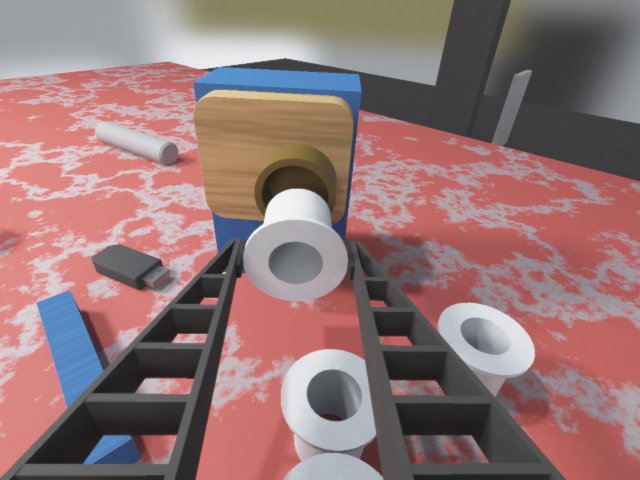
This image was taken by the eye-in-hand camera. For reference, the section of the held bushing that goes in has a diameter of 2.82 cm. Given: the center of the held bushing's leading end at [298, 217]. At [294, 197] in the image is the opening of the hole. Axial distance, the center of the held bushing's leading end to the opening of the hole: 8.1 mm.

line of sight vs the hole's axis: 29.3°
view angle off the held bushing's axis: 32.0°
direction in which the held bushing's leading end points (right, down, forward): [0.00, -0.57, 0.82]
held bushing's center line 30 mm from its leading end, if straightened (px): [289, 260]
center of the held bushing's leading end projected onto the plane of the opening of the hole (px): [300, 208]
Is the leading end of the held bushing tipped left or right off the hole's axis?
left
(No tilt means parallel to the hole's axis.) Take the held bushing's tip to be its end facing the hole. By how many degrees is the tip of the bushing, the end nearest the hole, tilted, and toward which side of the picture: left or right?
4.7° to the left
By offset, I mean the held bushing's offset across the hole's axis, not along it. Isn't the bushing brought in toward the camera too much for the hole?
No
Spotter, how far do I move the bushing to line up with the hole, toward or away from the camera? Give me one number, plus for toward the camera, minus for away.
+5.0 mm
